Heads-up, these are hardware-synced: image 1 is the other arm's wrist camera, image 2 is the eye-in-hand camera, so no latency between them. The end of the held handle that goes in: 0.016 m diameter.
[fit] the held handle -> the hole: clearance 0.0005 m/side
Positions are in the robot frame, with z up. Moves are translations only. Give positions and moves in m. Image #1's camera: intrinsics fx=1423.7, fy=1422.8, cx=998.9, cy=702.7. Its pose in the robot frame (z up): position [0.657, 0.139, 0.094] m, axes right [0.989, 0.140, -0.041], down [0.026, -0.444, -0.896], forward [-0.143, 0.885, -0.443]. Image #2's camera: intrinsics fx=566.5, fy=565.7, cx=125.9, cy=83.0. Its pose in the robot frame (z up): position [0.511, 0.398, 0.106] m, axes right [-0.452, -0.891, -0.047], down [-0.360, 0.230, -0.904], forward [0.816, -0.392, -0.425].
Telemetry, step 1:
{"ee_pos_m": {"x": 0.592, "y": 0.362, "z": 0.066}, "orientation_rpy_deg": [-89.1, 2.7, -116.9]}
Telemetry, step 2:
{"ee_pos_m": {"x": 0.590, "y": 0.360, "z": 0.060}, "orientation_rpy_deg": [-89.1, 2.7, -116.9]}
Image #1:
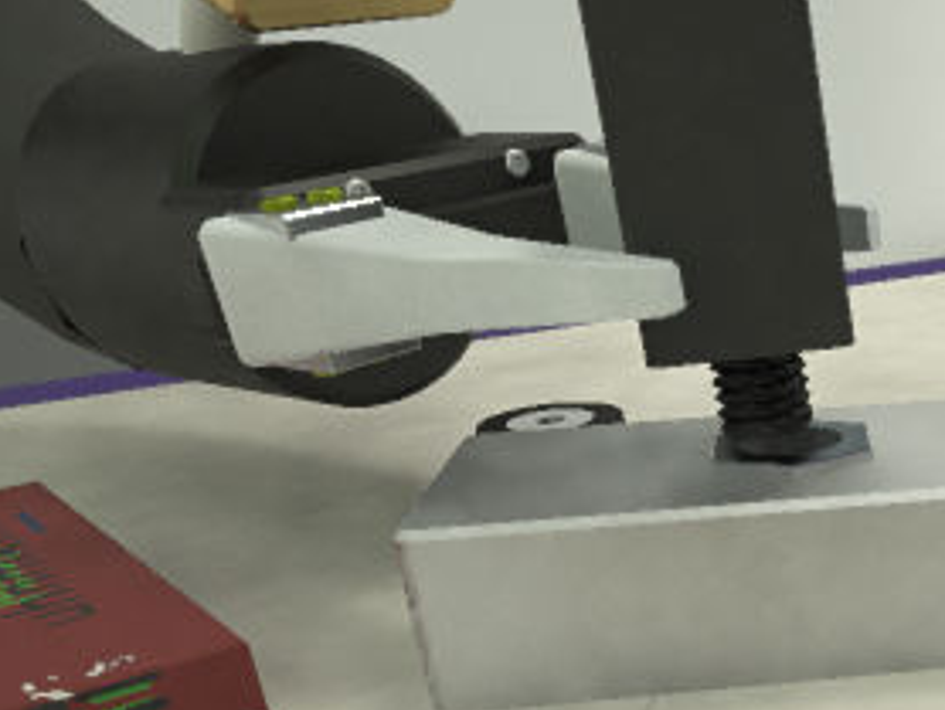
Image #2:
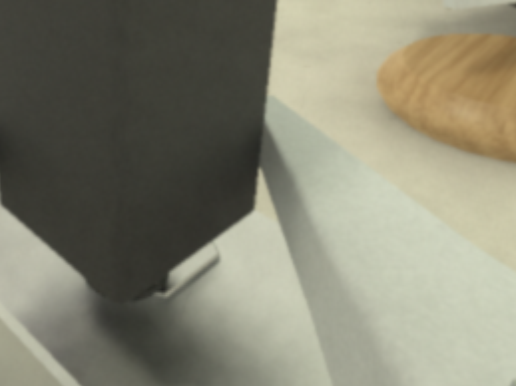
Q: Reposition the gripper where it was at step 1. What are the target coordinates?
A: {"x": 0.592, "y": 0.362, "z": 0.066}
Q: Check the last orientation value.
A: [-89.1, 2.7, -116.9]
